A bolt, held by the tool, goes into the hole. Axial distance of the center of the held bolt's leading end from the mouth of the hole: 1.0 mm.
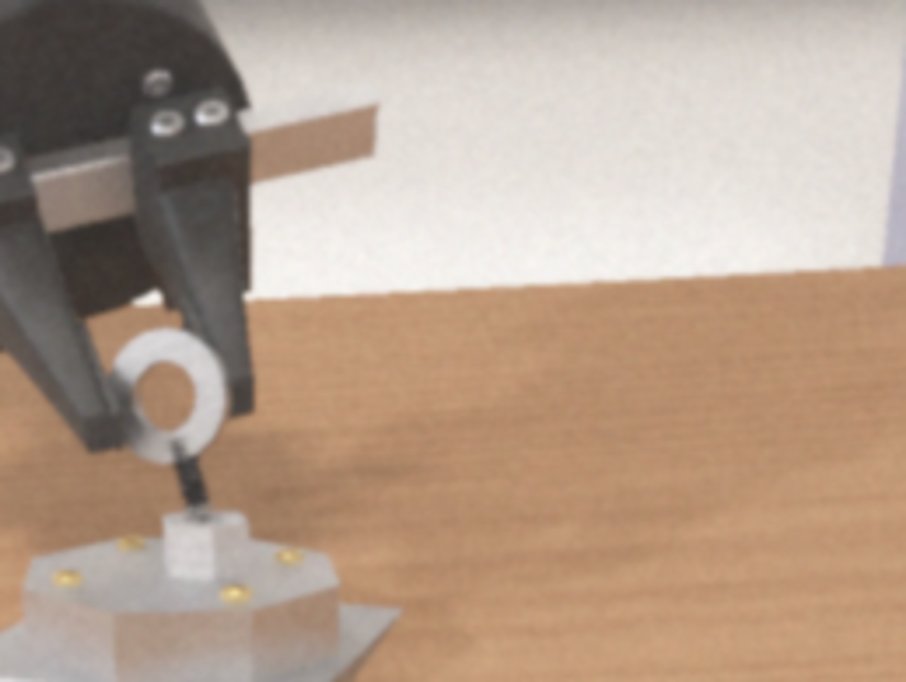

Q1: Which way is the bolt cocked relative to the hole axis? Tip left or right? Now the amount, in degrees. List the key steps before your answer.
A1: Tip at (199, 509)
20 mm back along its center line: (167, 390)
If it were straight, that would be at (197, 386)
The difference has a component of 31.3 px left
At about 6.21 px/mm, that's 31.3 / 6.21 = 5.0 mm
Its back end leans asin(5.0 / 20) = 14° that way, so its tip points right
So: Right, 14 deg

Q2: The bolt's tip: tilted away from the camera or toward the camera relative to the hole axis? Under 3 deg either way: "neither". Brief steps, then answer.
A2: If it were straight, the bolt would be seen about 78° from end-on
It's seen about 94° from end-on
Its back end leans 94 - 78 = 16° away from the camera, so its tip points toward the camera
So: Toward
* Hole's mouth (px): (205, 519)
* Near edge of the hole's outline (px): (205, 523)
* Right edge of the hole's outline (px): (223, 519)
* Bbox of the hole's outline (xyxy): [186, 515, 223, 523]
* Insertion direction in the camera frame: [0.01, 0.96, 0.28]
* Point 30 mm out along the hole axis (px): (203, 330)
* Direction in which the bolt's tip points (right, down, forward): [0.26, 0.97, 0.01]
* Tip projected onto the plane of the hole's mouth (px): (199, 515)
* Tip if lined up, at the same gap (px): (205, 513)
